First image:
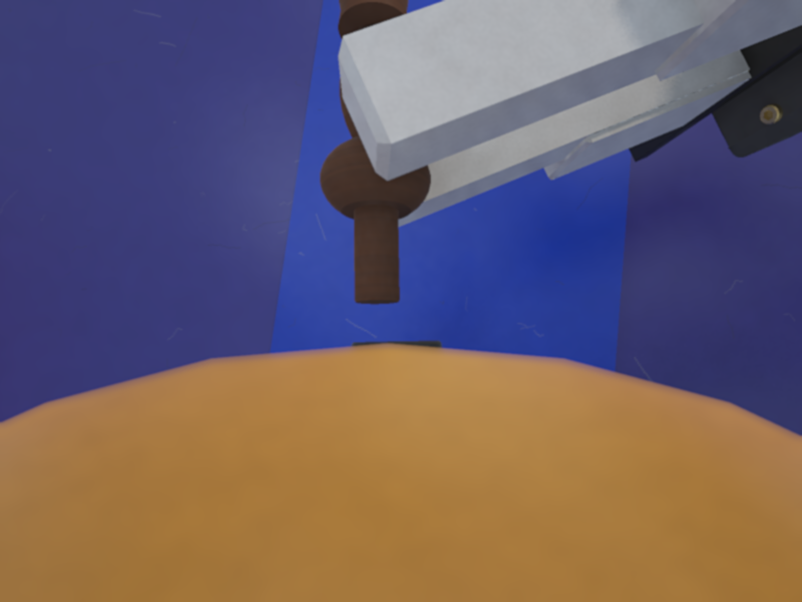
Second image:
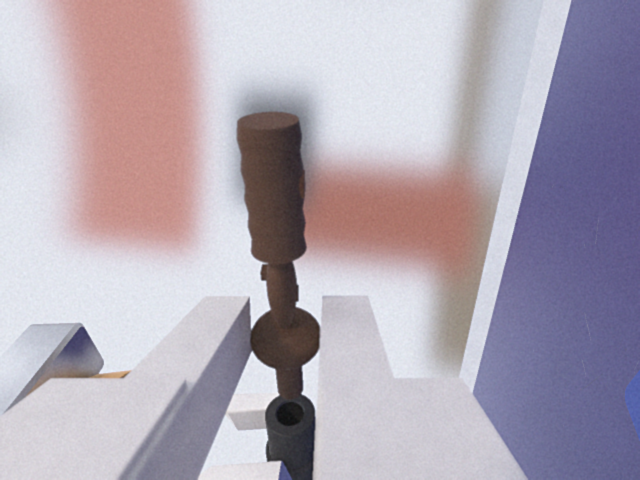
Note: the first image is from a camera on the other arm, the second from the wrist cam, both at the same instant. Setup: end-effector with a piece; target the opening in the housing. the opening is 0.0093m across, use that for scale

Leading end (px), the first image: (377, 302)
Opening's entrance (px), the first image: (396, 341)
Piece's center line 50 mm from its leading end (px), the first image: (374, 61)
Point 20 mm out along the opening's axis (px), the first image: (394, 239)
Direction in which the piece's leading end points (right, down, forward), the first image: [0.02, 0.99, -0.10]
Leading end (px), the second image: (290, 389)
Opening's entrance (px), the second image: (290, 412)
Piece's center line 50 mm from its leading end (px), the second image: (280, 268)
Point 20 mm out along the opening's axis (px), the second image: (286, 372)
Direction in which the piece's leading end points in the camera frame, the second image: [0.02, 0.85, 0.53]
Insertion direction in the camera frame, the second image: [0.02, 0.85, 0.53]
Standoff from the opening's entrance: 7.7 mm
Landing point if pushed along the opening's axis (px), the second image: (291, 403)
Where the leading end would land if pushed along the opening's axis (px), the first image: (377, 341)

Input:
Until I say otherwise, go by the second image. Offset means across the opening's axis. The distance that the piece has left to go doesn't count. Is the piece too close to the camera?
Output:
No.

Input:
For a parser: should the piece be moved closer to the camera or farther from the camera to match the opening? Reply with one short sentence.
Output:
It should be moved closer to the camera.

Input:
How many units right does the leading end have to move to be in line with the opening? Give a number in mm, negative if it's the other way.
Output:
-0.8

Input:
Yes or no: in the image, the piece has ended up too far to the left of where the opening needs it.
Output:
No

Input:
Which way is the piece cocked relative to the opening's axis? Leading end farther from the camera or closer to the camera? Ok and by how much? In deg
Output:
0°

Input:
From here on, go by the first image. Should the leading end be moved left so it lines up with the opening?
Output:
No
